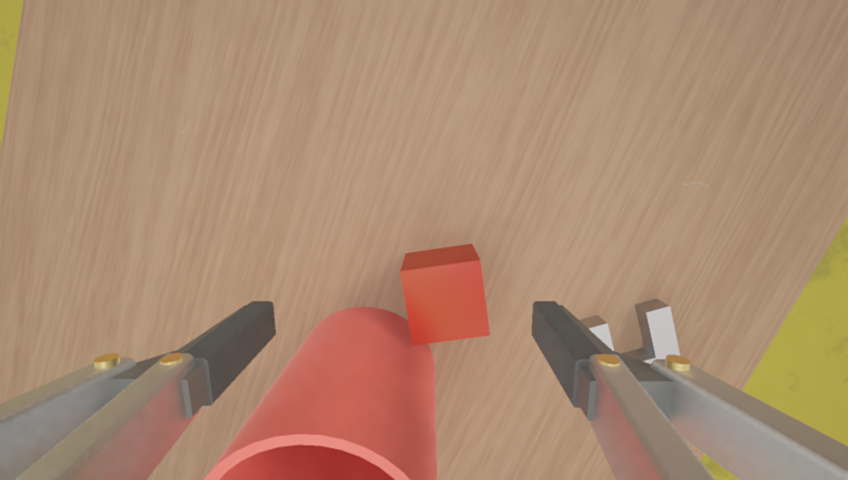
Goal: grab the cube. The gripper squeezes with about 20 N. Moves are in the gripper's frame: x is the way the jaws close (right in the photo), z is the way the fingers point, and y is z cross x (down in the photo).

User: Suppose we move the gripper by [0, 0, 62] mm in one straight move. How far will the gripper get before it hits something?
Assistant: All the way

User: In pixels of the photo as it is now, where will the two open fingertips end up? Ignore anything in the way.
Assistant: [325, 268] and [499, 268]

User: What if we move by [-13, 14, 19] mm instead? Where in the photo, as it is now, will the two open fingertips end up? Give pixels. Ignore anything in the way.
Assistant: [264, 334] and [484, 334]

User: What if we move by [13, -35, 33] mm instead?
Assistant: [331, 204] and [546, 203]

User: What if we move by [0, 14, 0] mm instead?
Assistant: [278, 357] and [529, 358]
